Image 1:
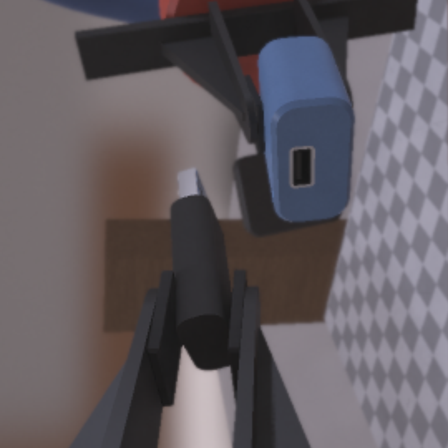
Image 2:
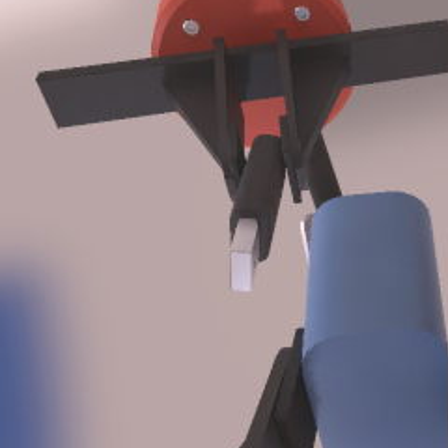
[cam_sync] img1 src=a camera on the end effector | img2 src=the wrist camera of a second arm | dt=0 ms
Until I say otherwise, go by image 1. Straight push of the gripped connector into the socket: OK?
Not yet. Tilt the gripped connector's rear end 3° left, pivoting on its tip. Turn it 11° clockwise, as seen from its rear end. Shift the gripped connector 2.78 cm right and 1.14 cm farther from the camera. Then push it straight in.
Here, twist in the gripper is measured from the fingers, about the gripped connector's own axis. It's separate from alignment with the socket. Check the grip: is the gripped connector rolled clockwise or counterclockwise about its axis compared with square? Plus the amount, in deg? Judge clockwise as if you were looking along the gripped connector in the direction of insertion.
Counterclockwise, 12°
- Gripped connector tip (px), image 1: (194, 188)
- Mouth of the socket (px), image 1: (302, 167)
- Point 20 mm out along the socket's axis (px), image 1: (314, 218)
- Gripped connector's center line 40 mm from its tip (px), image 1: (207, 321)
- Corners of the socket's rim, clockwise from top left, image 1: (292, 150), (311, 148), (311, 183), (293, 185)
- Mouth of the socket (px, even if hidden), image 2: (363, 276)
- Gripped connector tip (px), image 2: (240, 272)
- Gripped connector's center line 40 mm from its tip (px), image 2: (266, 170)
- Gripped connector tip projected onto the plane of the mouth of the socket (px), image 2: (231, 324)
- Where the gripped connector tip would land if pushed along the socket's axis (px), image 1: (193, 148)
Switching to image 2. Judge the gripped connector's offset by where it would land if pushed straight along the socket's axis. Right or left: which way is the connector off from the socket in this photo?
It's off to the left.
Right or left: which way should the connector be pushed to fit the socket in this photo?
It should be pushed to the right.
